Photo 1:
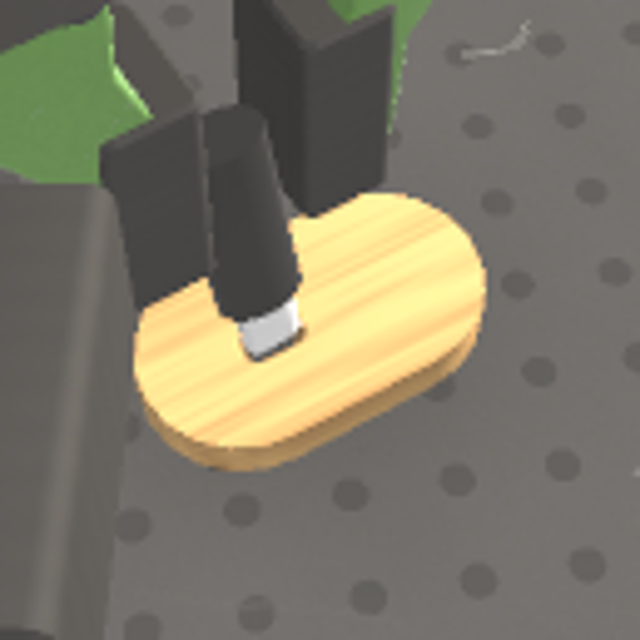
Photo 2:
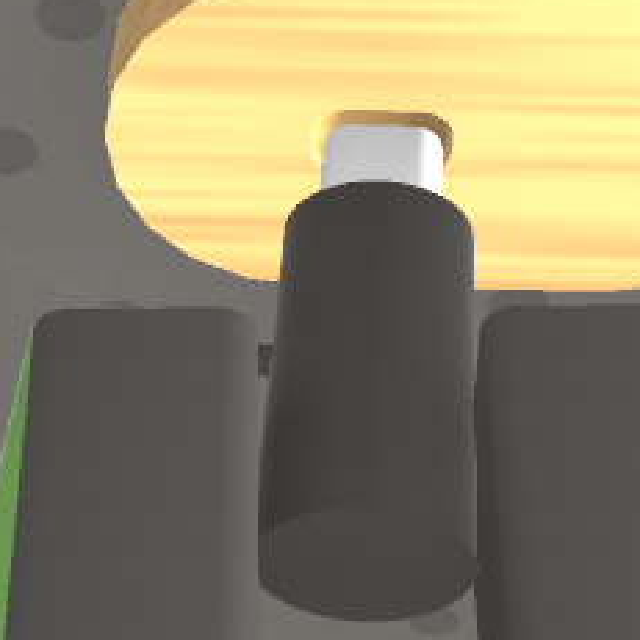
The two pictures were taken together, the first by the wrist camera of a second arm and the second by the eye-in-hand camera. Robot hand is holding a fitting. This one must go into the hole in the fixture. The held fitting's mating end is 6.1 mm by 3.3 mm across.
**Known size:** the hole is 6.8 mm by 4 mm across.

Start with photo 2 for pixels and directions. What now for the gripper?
Swing the fitting's back end 3.2° right and 9.3° to the far side, pivoting on its leading end. Roll it 2.2° clockwise, as seen from its back end. Then guide it straight in.
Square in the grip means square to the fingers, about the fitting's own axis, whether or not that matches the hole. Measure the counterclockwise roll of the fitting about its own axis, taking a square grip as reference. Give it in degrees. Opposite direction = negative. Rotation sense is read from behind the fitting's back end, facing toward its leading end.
-0.3
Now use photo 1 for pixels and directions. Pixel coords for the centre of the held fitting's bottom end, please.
[271, 333]
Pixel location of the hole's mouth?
[271, 336]
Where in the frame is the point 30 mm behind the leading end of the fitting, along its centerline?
[216, 137]
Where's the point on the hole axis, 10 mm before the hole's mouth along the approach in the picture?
[268, 284]
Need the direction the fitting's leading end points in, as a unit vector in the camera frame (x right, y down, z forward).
[0.12, 0.65, 0.75]
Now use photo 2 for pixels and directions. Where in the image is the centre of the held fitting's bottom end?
[382, 150]
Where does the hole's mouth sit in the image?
[381, 143]
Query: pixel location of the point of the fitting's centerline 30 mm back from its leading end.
[363, 564]
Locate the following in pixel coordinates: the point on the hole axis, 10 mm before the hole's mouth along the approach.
[388, 284]
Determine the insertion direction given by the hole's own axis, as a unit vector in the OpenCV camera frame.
[0.00, -0.74, 0.67]
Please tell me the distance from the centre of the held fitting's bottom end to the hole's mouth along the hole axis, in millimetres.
0.5 mm
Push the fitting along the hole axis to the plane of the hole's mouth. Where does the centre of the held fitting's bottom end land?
[382, 143]
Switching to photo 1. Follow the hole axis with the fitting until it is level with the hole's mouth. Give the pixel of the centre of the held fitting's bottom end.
[271, 336]
